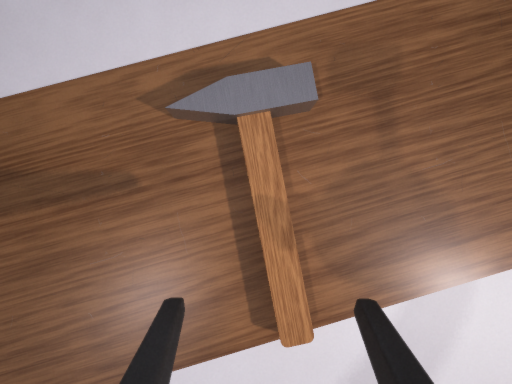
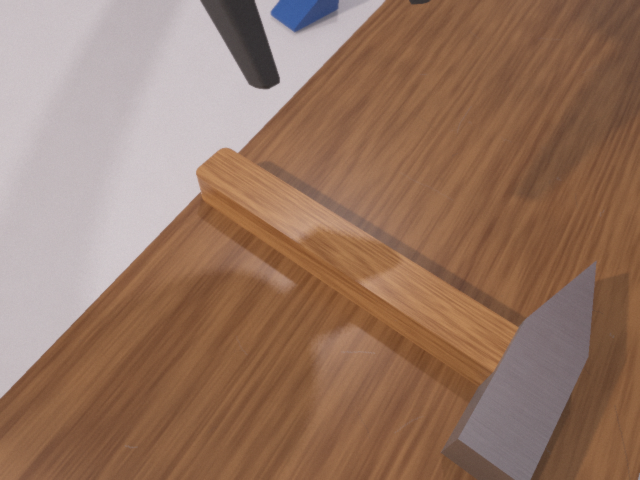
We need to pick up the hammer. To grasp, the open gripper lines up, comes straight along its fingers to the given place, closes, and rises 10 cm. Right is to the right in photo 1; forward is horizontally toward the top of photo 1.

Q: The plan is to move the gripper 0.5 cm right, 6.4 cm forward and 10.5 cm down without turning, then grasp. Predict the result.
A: It swings in the fingers, since they grip too far from its center of mass.

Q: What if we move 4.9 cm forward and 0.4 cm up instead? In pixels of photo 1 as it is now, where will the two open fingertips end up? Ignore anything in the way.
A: (182, 175) and (358, 179)

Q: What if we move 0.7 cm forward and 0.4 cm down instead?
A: (186, 283) and (351, 284)

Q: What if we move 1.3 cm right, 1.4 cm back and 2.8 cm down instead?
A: (223, 311) and (358, 312)

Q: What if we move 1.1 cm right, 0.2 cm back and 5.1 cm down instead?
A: (224, 272) and (340, 273)

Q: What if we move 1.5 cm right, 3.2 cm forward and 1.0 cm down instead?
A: (226, 217) and (381, 220)

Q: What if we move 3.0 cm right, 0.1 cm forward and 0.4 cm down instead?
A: (263, 298) and (425, 299)
